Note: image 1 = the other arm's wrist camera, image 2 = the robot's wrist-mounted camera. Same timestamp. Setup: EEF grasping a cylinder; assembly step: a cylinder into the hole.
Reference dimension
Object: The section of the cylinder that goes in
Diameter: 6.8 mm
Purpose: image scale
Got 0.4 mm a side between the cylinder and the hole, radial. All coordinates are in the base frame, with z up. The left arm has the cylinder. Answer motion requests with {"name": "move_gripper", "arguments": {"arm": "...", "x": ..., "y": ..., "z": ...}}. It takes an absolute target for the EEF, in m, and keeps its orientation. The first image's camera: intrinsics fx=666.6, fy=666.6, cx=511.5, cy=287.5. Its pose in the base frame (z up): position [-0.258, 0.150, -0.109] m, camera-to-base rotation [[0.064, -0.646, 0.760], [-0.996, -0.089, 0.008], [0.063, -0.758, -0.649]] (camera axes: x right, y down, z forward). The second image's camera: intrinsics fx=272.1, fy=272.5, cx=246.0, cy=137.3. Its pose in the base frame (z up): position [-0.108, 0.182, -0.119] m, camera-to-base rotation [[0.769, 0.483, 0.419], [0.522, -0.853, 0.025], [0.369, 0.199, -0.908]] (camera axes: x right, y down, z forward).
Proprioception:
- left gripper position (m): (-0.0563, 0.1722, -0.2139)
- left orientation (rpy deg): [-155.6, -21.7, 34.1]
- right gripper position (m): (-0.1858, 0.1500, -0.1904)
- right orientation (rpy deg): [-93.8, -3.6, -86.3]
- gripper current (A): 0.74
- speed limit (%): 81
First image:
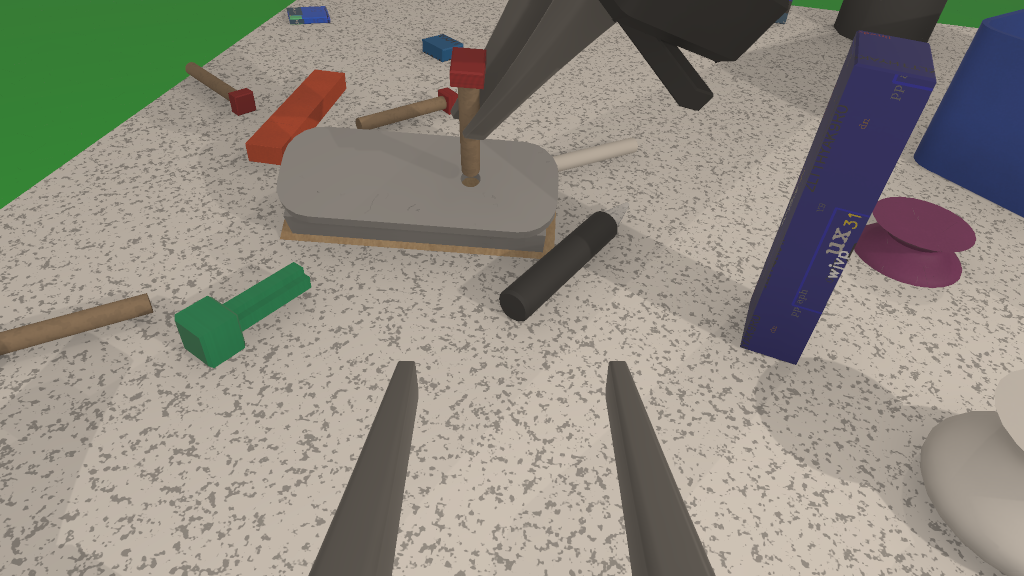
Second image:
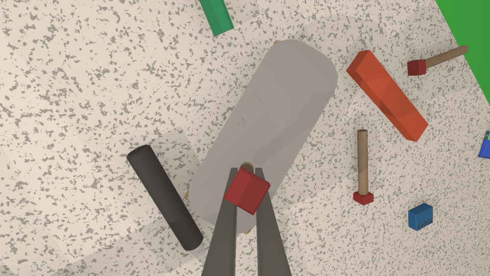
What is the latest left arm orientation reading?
[-155.6, -21.7, 34.1]

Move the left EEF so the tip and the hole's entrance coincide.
{"name": "move_gripper", "arguments": {"arm": "left", "x": -0.0532, "y": 0.1724, "z": -0.2198}}
